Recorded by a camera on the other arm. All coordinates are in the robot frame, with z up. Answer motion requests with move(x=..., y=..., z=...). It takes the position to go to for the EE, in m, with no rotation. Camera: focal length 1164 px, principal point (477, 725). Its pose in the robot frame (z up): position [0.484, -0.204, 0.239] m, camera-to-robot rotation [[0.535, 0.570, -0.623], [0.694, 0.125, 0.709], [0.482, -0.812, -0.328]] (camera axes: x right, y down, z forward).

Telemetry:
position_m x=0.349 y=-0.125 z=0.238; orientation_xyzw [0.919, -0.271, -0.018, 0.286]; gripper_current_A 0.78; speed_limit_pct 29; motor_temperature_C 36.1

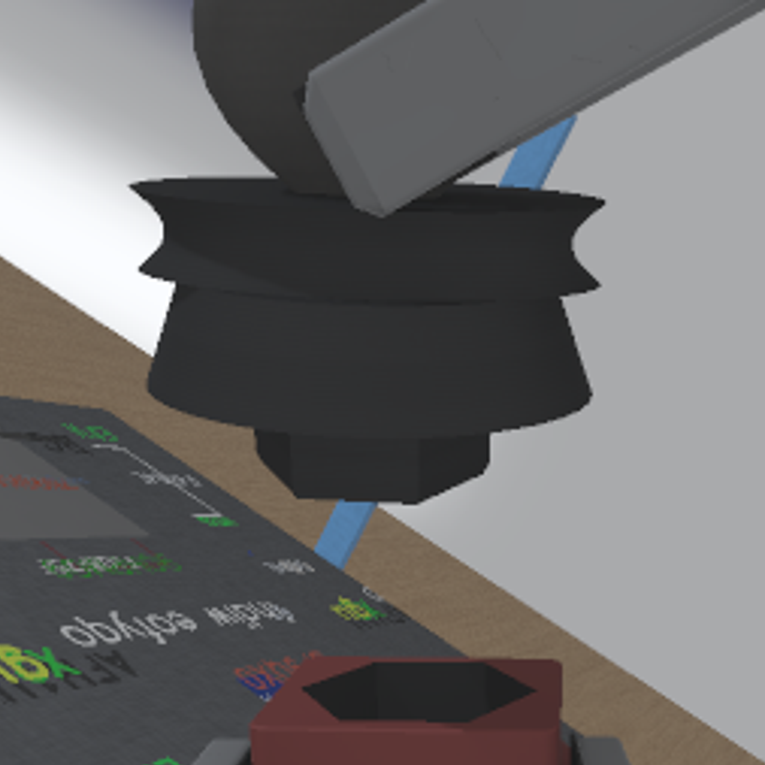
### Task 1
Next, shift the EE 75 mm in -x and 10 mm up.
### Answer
move(x=0.274, y=-0.125, z=0.248)
